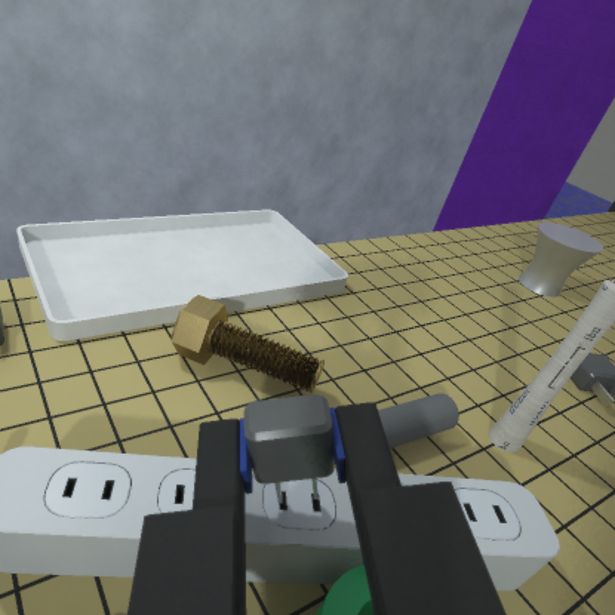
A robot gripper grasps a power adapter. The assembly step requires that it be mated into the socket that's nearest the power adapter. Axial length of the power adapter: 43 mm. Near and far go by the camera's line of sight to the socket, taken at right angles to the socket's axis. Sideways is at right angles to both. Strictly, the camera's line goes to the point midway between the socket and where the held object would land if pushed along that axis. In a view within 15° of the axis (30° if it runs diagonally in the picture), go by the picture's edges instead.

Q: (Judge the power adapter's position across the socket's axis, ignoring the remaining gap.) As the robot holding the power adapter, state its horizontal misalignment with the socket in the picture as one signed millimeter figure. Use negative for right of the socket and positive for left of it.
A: +1.6 mm
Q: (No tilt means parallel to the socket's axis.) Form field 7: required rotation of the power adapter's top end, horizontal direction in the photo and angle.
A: Right, 16°
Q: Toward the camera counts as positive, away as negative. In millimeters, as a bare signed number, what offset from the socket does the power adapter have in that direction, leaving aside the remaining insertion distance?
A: 1.6
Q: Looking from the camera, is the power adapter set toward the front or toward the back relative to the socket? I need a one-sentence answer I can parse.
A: It is set toward the front.
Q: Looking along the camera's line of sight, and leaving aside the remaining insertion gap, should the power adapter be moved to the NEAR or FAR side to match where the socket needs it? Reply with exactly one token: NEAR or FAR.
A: FAR
